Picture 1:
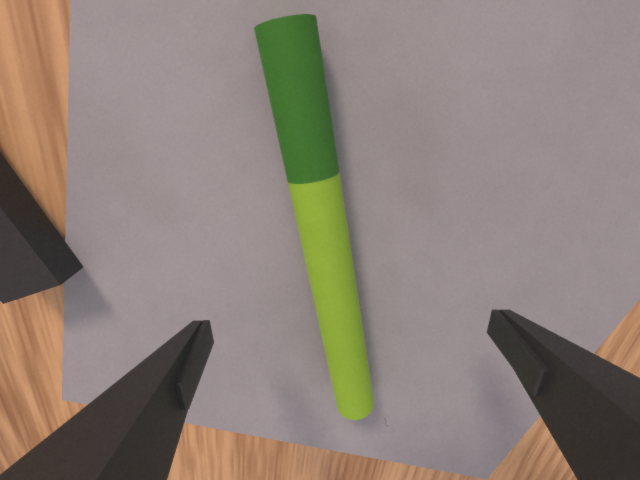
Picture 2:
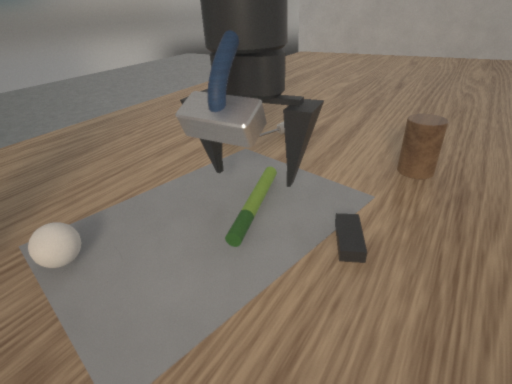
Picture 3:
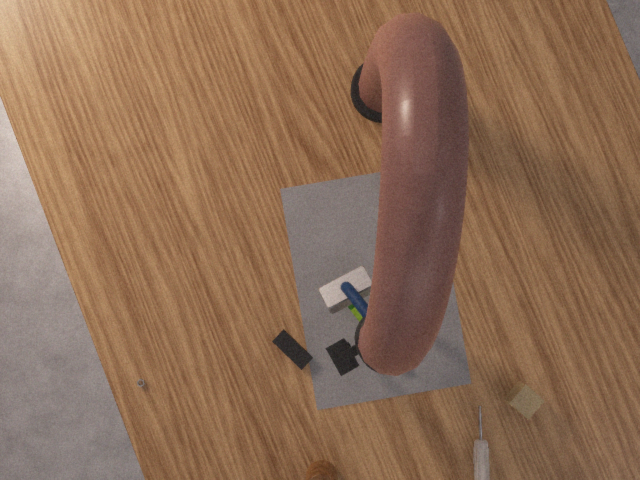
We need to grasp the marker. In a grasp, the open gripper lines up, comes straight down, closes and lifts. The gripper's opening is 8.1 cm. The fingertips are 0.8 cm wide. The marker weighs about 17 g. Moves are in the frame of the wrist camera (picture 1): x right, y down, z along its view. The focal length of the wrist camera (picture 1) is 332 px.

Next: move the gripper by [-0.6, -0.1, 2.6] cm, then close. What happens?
It's held firmly, and lifts cleanly.
